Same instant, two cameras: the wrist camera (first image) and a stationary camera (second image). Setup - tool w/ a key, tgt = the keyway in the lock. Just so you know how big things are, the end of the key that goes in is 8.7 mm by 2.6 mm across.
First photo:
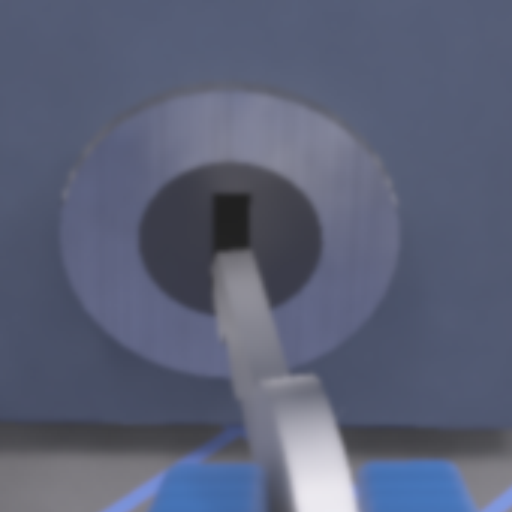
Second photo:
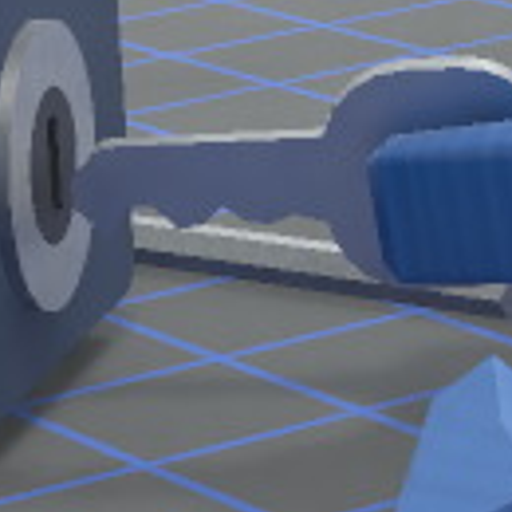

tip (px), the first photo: (229, 278)
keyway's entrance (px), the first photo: (230, 241)
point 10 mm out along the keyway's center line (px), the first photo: (231, 312)
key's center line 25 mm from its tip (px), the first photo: (284, 468)
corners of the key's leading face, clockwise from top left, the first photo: (212, 266), (245, 262), (246, 290), (213, 293)
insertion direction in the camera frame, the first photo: [-0.07, -0.62, 0.78]
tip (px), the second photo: (74, 190)
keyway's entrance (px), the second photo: (53, 165)
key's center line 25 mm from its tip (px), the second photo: (344, 177)
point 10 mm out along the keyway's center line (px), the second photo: (158, 166)
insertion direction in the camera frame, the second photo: [-0.95, 0.02, 0.31]
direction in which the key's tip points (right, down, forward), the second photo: [-0.98, 0.06, 0.17]
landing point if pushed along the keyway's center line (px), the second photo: (55, 190)
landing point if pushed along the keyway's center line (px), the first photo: (229, 265)

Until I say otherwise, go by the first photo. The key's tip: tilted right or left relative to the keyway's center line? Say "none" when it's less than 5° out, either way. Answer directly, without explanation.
left

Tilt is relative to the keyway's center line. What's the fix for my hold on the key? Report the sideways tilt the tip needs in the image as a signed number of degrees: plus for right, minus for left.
9°

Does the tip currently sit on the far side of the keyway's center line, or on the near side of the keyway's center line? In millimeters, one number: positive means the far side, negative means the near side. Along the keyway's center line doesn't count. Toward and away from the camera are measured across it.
2.3

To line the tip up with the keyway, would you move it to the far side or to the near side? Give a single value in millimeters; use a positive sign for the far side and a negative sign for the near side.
-2.3

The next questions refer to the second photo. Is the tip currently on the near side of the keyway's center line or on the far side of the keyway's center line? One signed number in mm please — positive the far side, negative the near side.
0.5

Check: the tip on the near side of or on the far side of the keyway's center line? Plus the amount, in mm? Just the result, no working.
far side, 0.5 mm
